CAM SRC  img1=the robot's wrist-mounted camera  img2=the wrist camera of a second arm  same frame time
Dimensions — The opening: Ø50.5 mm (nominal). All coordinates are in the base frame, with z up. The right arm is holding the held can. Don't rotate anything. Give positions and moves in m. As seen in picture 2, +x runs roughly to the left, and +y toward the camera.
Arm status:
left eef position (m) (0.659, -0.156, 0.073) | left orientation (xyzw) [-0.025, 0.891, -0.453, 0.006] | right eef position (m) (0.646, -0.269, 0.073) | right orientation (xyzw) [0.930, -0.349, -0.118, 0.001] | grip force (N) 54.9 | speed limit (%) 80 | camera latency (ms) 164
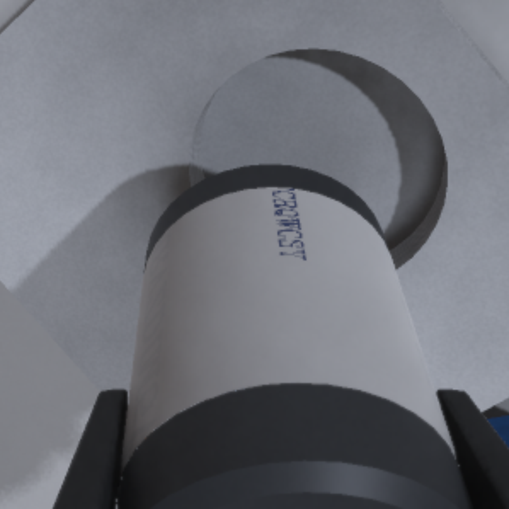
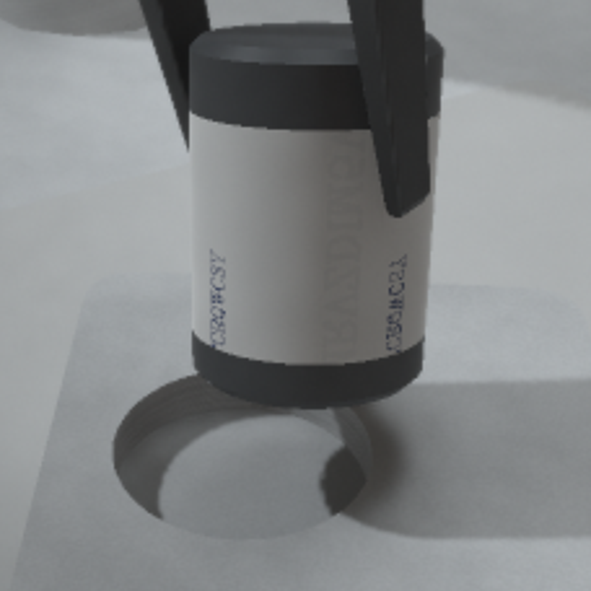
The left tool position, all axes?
(0.659, -0.156, 0.073)

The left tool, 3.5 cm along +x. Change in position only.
(0.035, 0.000, 0.000)

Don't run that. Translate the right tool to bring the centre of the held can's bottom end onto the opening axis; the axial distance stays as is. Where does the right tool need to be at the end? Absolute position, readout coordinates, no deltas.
(0.658, -0.266, 0.073)

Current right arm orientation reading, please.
[0.930, -0.349, -0.118, 0.001]
